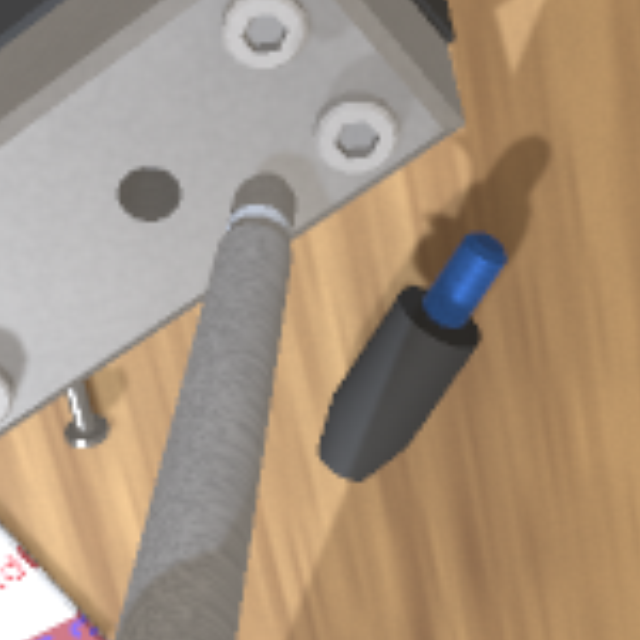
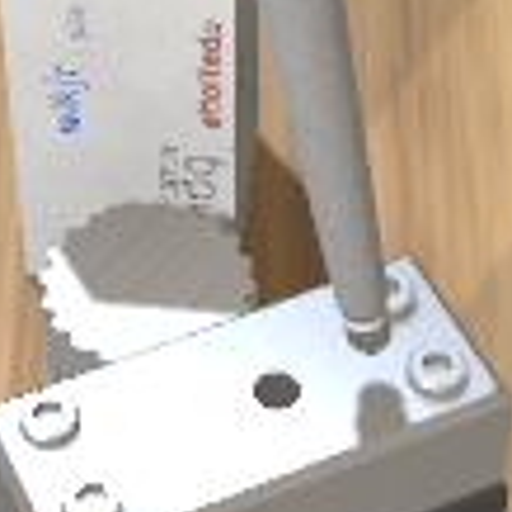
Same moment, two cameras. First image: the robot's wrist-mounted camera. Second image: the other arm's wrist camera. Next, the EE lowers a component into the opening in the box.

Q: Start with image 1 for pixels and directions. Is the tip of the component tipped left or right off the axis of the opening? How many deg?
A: 9° right
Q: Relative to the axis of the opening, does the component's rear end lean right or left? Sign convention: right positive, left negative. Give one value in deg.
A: -9
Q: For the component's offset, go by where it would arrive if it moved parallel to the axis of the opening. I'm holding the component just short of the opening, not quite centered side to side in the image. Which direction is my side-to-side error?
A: Rightward.
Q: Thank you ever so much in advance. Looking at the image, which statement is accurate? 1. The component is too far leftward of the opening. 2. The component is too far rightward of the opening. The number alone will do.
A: 2
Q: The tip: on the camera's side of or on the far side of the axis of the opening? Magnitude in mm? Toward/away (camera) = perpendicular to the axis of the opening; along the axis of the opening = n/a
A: 3 mm to the camera's side
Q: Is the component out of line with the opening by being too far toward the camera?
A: Yes
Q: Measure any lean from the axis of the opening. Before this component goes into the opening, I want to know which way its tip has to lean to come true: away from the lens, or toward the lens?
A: Away from the lens
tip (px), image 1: [267, 189]
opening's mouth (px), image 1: [149, 194]
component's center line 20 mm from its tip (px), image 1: [226, 394]
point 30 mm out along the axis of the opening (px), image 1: [142, 468]
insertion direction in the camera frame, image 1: [0.02, -0.56, 0.83]
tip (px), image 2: [371, 342]
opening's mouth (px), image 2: [276, 390]
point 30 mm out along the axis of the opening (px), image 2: [283, 153]
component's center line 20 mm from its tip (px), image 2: [342, 199]
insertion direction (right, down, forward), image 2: [-0.02, 0.65, 0.76]
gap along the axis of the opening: 5 mm
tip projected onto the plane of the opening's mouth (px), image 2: [368, 378]
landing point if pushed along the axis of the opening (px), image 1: [265, 150]
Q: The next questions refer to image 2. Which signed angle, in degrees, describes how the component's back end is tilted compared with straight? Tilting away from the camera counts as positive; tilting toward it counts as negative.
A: -4°
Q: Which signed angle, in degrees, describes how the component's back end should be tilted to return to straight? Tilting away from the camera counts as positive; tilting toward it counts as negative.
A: +4°
